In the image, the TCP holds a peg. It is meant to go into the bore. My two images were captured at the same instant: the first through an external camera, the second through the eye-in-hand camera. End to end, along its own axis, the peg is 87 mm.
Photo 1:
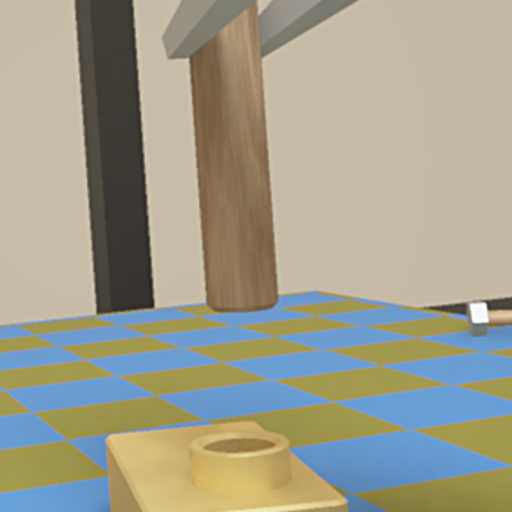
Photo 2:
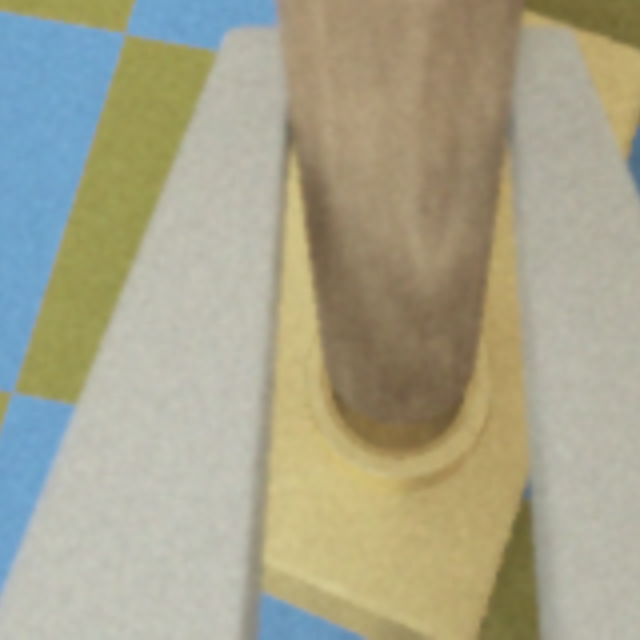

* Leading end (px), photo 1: (243, 308)
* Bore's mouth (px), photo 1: (238, 442)
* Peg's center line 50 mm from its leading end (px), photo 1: (225, 63)
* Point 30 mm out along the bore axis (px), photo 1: (228, 297)
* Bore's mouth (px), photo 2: (398, 374)
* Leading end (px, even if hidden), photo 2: (400, 344)
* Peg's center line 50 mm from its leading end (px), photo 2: (400, 135)
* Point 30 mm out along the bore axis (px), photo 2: (398, 286)
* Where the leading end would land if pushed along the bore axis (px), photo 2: (400, 420)
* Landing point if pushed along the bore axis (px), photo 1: (252, 446)
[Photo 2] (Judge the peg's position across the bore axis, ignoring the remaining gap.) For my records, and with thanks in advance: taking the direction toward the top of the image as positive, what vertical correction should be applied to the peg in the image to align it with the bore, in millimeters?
+4.8 mm
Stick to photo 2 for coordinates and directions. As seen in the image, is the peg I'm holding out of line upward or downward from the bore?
downward
